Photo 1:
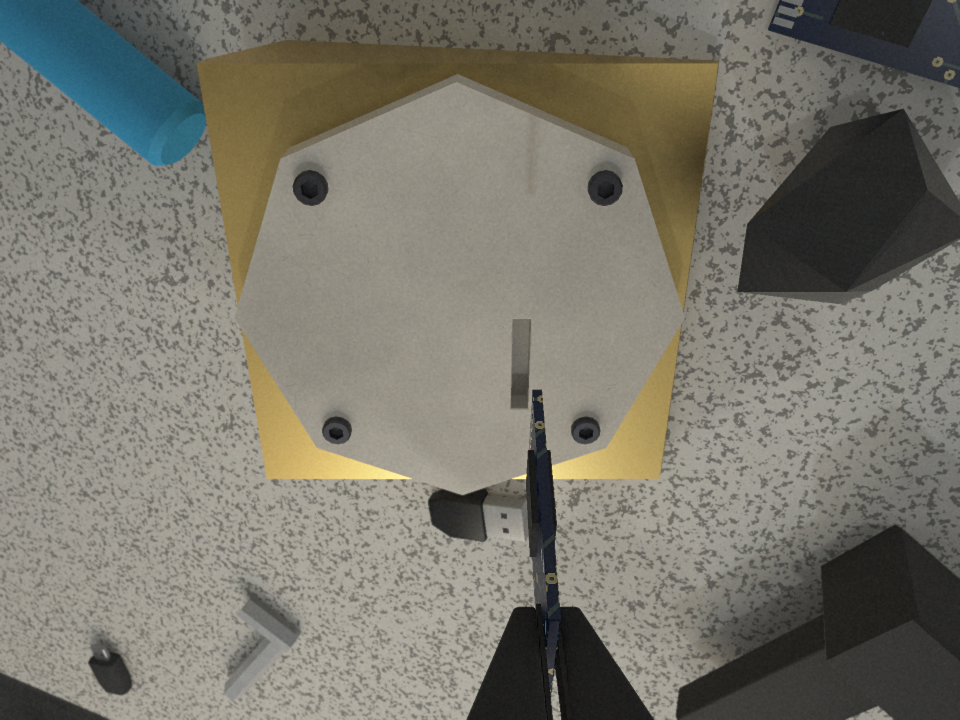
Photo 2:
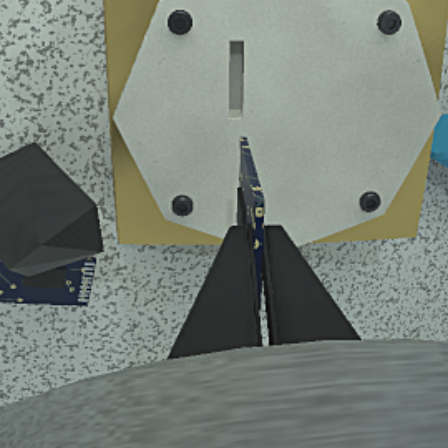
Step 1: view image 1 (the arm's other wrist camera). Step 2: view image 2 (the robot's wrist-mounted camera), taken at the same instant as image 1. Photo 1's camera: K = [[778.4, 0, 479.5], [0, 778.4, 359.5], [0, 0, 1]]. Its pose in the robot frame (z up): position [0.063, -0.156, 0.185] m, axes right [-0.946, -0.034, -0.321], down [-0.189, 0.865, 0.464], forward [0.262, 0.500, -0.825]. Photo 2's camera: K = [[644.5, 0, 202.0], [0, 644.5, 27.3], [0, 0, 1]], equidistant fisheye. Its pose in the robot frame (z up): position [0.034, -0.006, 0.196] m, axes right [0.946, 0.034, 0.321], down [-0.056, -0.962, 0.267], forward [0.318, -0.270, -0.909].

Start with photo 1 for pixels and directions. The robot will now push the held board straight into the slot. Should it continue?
Not yet. Tilt the held board's rear end 11.6 deg closer to the camera, pivoting on its tip. Move the held board 1.3 mm left and 9.3 mm farther from the camera. Then push it straight in.
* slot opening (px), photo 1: (520, 365)
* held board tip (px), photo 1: (534, 432)
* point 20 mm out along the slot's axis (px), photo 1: (525, 414)
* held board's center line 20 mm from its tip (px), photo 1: (540, 526)
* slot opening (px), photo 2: (236, 80)
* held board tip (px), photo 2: (242, 180)
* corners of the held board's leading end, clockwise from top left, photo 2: (239, 137), (246, 137), (245, 221), (238, 221)
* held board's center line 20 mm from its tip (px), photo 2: (248, 211)
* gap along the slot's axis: 39.7 mm
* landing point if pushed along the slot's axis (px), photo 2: (234, 110)
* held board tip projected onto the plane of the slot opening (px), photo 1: (523, 327)

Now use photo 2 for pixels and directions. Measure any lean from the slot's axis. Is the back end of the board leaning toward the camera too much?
Yes

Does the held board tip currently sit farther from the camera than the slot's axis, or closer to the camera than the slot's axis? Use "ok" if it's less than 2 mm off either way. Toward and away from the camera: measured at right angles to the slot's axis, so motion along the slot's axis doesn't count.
farther
